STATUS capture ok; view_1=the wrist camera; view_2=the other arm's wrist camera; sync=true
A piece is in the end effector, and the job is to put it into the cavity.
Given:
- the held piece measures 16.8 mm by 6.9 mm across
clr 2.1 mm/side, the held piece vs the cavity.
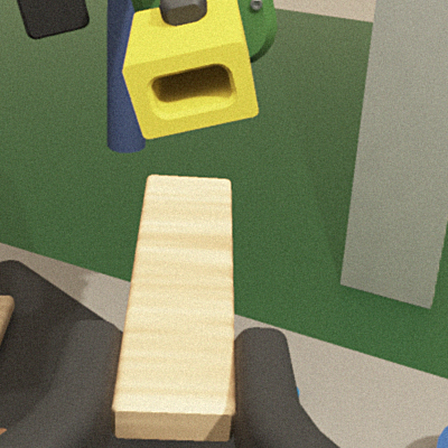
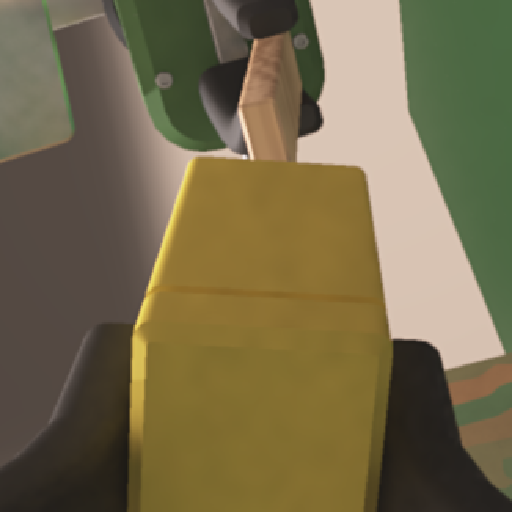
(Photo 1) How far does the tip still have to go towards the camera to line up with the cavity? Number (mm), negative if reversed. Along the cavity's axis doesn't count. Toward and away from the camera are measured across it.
-2

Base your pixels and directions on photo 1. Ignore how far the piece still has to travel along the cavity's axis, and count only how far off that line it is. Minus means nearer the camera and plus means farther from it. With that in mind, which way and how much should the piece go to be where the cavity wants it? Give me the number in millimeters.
+2 mm

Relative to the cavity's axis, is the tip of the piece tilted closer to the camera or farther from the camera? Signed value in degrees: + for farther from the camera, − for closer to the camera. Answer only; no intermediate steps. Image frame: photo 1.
-1

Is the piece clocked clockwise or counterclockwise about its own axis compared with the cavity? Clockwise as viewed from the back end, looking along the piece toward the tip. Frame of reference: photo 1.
clockwise

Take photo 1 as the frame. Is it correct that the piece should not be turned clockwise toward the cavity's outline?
Yes

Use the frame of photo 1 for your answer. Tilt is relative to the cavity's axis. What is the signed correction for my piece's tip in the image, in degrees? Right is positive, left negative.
-2°

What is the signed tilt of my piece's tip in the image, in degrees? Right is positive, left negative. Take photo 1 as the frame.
2°

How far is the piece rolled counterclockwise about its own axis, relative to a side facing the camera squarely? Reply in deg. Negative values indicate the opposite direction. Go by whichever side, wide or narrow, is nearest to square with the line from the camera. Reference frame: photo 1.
0
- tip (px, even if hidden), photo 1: (188, 189)
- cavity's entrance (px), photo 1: (191, 91)
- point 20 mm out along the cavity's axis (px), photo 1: (191, 127)
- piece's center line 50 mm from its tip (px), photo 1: (175, 388)
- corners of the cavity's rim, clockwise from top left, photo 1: (147, 81), (225, 64), (234, 101), (158, 118)
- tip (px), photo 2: (267, 146)
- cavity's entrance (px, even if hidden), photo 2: (270, 278)
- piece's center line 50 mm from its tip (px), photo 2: (278, 64)
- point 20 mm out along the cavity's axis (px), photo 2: (275, 216)
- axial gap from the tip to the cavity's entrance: 50 mm
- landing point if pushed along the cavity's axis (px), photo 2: (251, 277)
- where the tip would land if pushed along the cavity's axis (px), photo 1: (189, 83)
